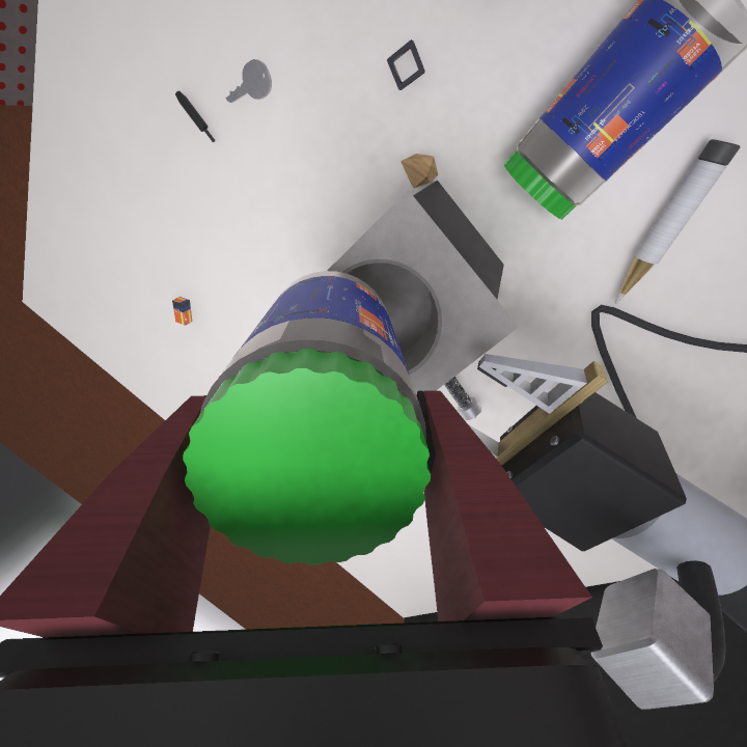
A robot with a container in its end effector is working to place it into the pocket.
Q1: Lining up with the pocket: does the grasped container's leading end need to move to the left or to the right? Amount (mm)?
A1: 25 mm right
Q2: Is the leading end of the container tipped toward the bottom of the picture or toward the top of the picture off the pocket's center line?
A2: up
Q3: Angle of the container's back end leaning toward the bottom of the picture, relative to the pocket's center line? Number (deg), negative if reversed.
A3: +5
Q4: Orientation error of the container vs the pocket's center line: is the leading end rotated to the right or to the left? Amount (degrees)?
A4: 7 degrees left
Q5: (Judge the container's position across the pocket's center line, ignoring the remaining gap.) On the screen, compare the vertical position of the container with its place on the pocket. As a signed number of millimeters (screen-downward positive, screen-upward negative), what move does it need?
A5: -1 mm
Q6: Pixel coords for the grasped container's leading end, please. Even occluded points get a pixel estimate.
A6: (330,331)
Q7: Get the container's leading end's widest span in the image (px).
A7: 112
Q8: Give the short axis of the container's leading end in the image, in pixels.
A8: 106
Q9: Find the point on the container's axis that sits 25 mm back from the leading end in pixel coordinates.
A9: (328,347)
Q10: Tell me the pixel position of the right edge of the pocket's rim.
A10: (438,325)
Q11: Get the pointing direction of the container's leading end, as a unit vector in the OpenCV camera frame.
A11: [-0.04, -0.42, 0.91]
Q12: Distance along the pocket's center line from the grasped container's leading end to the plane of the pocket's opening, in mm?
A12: Unclear when looking along the axis: about 9 to 31 mm. A look from the side would help.
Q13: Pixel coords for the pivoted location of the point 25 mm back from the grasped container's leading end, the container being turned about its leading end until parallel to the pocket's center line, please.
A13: (321,342)
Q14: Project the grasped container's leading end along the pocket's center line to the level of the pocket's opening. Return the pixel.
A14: (335,325)
